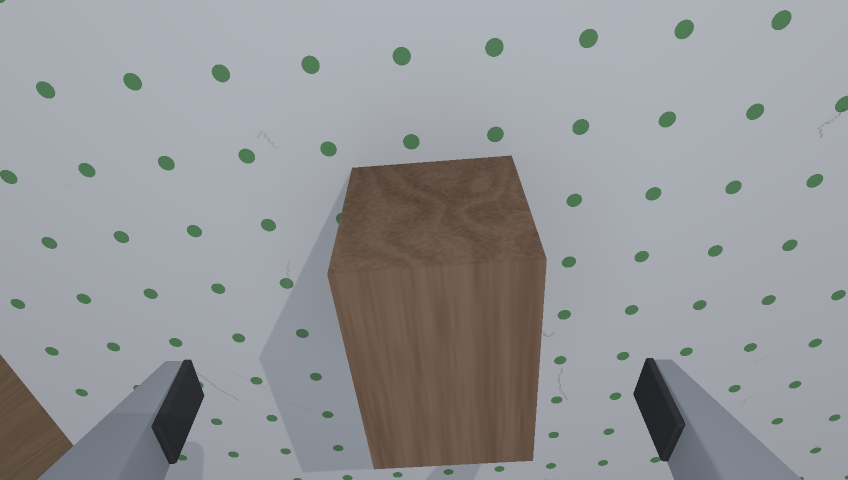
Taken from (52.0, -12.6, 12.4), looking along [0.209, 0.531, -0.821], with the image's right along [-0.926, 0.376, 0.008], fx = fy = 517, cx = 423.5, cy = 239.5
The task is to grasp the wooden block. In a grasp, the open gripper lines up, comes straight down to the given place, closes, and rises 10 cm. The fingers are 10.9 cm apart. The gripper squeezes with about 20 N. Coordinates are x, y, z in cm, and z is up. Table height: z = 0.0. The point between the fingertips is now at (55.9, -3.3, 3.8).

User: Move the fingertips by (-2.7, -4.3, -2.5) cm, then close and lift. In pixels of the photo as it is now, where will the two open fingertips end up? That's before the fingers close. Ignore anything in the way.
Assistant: (222, 148) and (688, 148)

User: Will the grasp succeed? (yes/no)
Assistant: no

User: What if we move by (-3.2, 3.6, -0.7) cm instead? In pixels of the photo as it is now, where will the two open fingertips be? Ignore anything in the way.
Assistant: (377, 407) and (762, 405)

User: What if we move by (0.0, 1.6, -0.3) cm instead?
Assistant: (237, 405) and (644, 403)

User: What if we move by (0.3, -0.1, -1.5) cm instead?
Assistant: (207, 334) and (608, 333)

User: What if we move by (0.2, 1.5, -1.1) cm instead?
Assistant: (237, 382) and (624, 381)

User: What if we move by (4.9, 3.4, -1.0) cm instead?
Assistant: (146, 458) and (490, 456)
